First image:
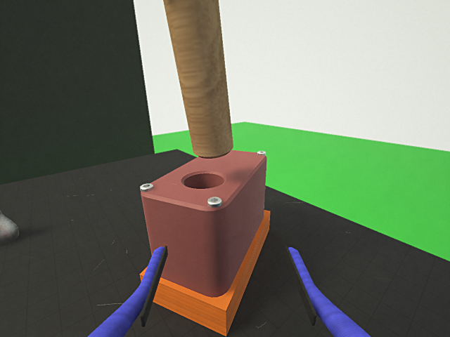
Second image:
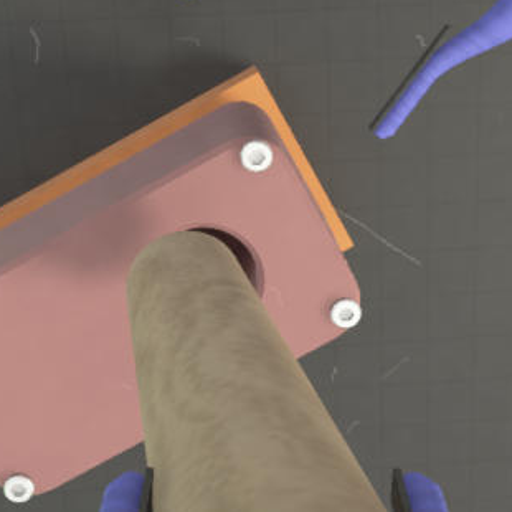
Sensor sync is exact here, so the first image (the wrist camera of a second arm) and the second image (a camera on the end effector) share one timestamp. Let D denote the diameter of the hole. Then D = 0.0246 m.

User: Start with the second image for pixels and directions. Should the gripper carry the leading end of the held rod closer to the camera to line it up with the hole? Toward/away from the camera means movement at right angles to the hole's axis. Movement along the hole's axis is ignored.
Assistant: No
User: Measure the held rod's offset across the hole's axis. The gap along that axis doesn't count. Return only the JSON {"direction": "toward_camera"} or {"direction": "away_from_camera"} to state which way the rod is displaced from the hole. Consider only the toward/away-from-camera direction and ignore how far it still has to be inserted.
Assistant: {"direction": "toward_camera"}
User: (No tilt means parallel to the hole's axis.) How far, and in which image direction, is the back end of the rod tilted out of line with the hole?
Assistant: 8.3° to the right
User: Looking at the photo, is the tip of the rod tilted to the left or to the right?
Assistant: To the left.
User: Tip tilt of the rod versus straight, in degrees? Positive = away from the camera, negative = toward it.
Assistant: +2.8°
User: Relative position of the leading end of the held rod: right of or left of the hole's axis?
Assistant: Left
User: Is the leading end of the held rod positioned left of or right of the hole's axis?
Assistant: Left
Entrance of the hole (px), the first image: [203, 178]
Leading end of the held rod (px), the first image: [213, 151]
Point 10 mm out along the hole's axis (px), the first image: [203, 163]
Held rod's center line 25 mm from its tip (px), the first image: [207, 106]
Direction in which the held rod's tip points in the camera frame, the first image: [0.11, 0.88, 0.46]
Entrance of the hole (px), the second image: [203, 281]
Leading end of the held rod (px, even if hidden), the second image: [183, 283]
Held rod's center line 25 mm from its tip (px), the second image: [200, 331]
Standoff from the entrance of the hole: 18.1 mm
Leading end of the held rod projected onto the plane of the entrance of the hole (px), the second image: [186, 253]
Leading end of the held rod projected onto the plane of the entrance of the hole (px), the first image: [214, 180]
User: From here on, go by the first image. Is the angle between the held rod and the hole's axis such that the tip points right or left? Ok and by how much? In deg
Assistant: 6.1 degrees right
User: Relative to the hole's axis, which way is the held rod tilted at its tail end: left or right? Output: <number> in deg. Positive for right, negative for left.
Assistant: -6.1
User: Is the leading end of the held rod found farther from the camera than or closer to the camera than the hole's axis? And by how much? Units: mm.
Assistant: 3.8 mm closer
